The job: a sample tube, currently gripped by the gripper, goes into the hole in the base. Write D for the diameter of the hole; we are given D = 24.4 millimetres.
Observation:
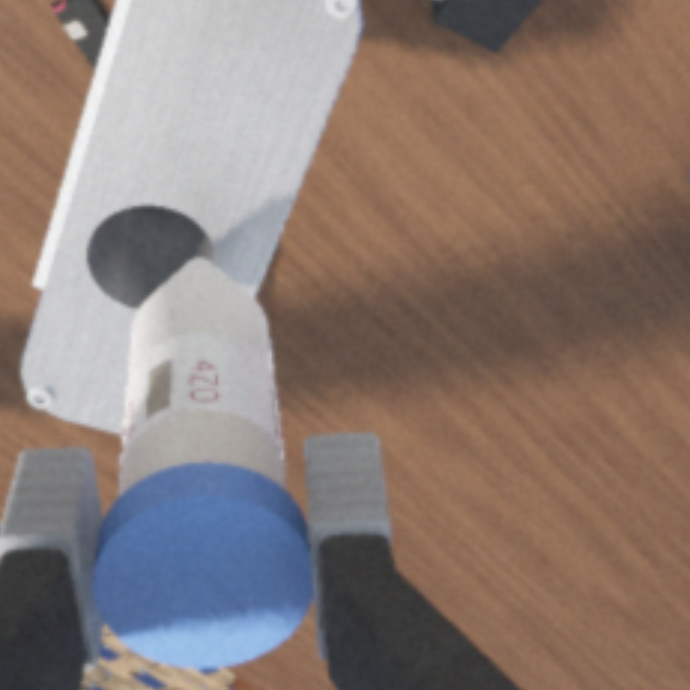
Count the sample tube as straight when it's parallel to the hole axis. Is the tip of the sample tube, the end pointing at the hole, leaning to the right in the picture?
No
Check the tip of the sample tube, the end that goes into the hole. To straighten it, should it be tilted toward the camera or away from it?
Toward the camera
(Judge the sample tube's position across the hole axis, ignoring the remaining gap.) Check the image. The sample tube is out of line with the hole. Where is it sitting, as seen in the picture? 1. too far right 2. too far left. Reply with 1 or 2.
1
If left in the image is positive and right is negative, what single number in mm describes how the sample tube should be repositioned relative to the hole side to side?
+9.2 mm
